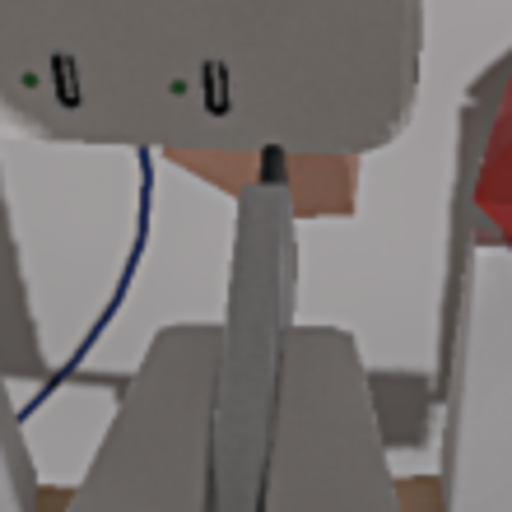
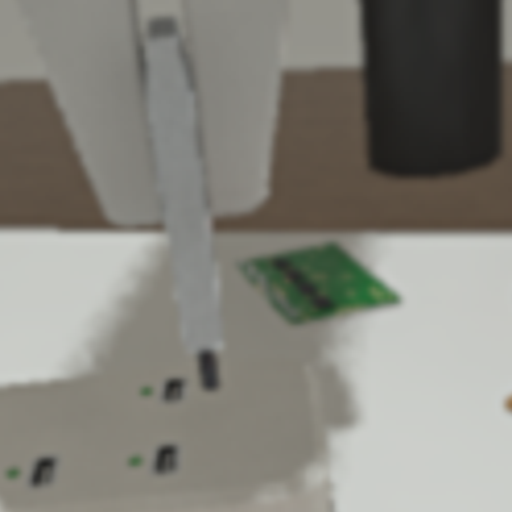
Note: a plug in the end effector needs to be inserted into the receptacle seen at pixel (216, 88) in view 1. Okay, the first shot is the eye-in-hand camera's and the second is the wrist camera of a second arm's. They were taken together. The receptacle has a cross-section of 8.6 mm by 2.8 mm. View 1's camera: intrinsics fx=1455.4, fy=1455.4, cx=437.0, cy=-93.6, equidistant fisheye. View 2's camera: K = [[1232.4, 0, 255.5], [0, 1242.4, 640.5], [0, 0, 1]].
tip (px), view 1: [275, 166]
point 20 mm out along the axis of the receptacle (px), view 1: [194, 223]
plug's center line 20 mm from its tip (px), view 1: [260, 327]
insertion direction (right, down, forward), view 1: [0.00, -0.60, 0.80]
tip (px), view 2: [210, 377]
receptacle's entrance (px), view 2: [165, 459]
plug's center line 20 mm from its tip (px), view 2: [189, 228]
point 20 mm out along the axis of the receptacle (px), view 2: [143, 318]
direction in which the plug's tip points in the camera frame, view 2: [0.10, 0.76, 0.64]
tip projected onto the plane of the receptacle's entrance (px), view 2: [220, 454]
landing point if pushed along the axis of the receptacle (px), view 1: [283, 92]
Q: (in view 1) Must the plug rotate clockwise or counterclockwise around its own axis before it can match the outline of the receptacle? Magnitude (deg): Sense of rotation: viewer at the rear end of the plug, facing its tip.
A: 2° clockwise
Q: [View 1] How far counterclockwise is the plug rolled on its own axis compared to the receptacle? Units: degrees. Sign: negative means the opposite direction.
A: 2
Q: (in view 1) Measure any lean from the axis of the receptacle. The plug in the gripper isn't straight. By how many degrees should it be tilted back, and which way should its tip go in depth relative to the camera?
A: 5°, tip away from the camera
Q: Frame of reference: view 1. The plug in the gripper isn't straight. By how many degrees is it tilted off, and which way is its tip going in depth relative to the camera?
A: 5°, tip toward the camera
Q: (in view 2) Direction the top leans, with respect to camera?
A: Toward the camera.
